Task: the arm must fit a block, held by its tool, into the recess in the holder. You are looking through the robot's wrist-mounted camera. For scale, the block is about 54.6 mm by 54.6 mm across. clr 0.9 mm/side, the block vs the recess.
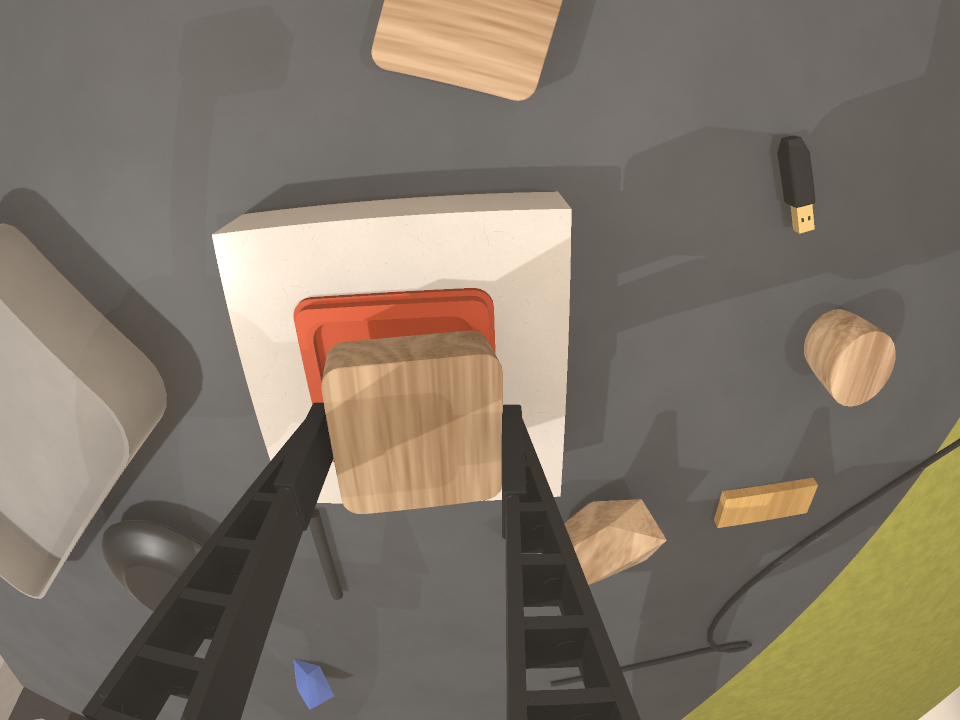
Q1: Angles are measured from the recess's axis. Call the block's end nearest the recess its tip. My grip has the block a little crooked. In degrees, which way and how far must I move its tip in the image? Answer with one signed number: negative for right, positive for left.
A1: -8.4°

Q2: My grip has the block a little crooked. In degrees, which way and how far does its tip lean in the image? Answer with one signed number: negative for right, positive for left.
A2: 8.4°

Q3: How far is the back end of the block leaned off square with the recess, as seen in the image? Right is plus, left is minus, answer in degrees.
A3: 8.4°

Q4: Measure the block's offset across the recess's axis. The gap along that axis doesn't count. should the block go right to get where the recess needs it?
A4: no

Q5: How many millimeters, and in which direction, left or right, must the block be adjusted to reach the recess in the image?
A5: 6.2 mm, left

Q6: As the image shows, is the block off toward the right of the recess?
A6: Yes

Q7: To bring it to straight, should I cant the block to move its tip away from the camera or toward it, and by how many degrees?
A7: Tip toward the camera, 7.2°

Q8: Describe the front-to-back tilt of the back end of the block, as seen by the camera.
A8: Leaning toward the camera

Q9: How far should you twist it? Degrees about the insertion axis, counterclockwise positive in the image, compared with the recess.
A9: +1.6
